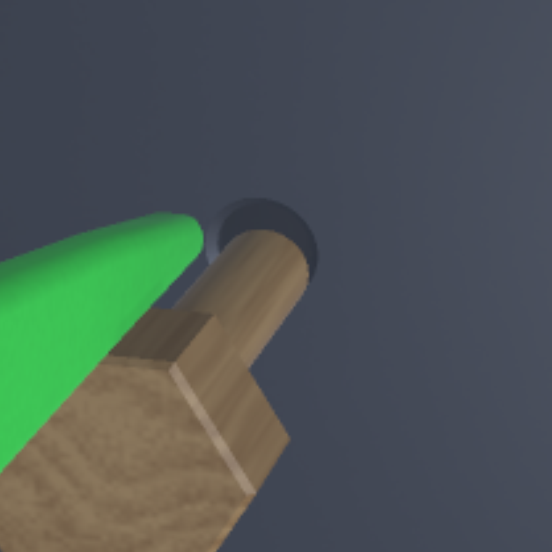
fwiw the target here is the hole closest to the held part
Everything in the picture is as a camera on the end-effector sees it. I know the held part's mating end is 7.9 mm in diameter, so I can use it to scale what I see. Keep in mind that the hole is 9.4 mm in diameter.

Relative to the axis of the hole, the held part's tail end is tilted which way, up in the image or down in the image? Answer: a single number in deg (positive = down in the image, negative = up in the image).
0
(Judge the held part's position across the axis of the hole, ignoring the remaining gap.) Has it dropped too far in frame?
No
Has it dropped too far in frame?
No
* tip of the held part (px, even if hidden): (268, 266)
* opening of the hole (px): (261, 250)
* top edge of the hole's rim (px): (256, 206)
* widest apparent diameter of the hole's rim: 97 px
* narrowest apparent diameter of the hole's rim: 84 px
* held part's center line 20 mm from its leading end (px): (201, 349)
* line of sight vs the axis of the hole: 26°
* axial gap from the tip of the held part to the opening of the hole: 16.7 mm
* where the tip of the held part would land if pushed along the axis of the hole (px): (314, 208)
